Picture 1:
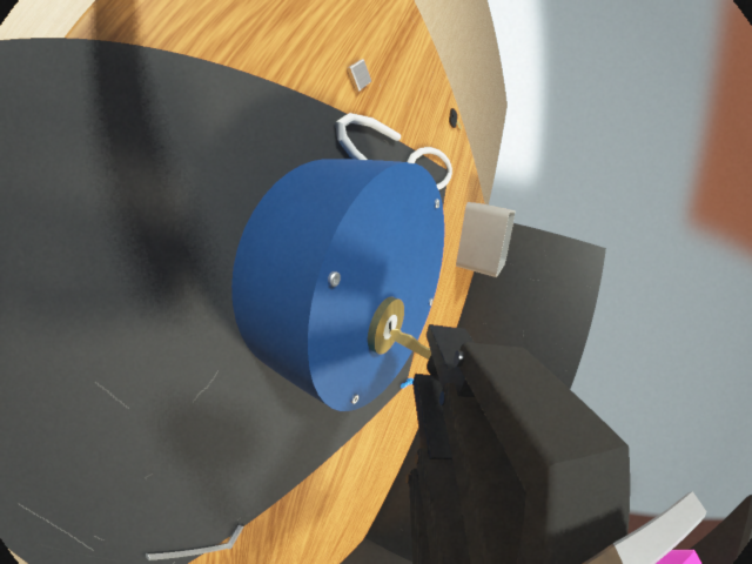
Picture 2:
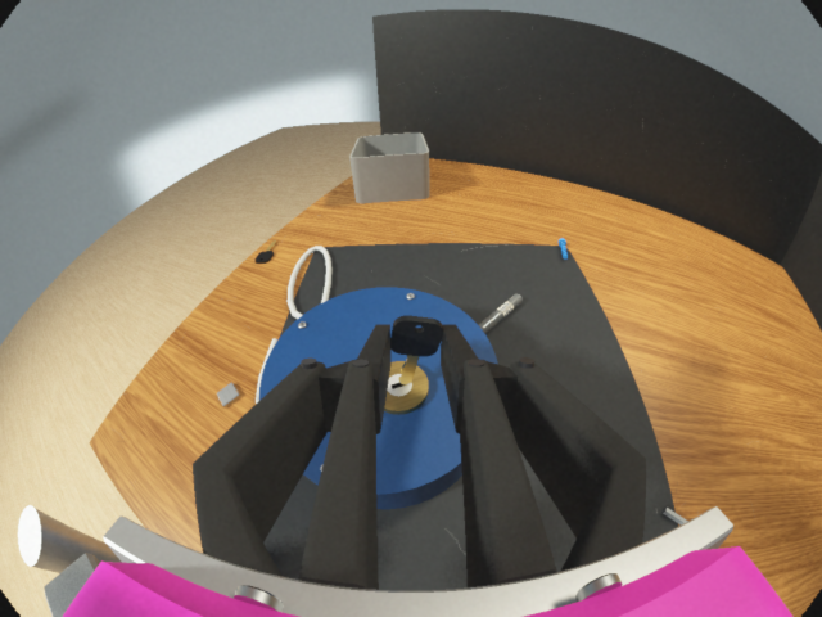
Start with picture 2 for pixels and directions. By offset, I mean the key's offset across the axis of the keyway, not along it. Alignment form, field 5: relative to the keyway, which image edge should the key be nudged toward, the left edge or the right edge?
Left edge

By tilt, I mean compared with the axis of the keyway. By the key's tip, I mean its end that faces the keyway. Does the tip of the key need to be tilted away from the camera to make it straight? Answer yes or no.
yes

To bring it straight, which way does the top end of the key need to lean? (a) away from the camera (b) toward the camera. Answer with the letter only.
b

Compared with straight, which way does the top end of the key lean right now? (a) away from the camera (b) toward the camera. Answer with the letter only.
a

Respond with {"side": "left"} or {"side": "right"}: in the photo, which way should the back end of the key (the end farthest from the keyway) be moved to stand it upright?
{"side": "left"}

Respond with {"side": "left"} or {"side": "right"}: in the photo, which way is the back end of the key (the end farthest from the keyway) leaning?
{"side": "right"}

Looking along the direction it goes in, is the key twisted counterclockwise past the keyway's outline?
No.
